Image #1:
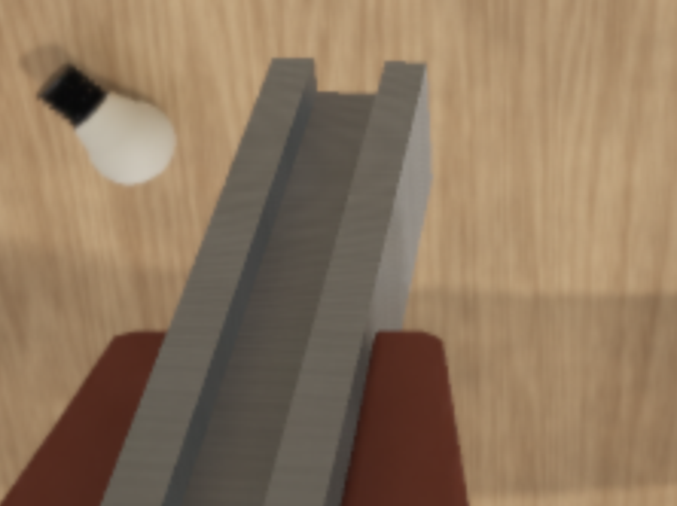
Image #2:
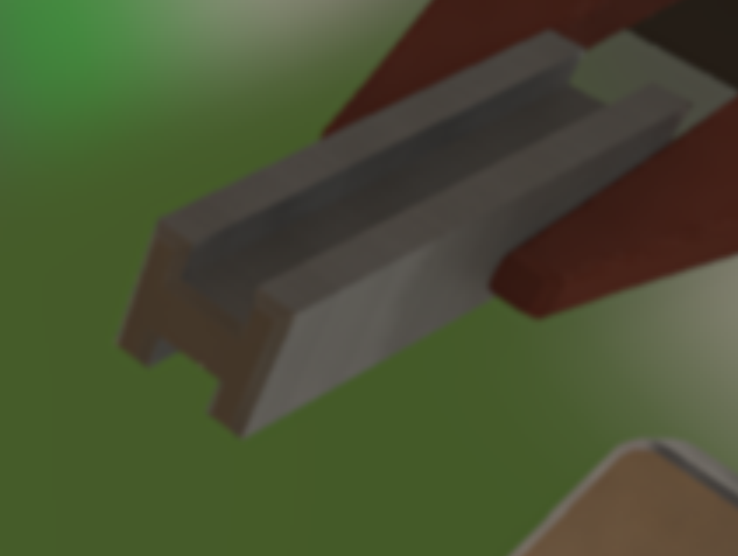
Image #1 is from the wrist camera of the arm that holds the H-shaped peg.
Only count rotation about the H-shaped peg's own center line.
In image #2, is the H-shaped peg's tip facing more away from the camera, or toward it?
toward
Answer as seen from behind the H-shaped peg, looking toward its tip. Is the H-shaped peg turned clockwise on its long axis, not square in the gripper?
yes
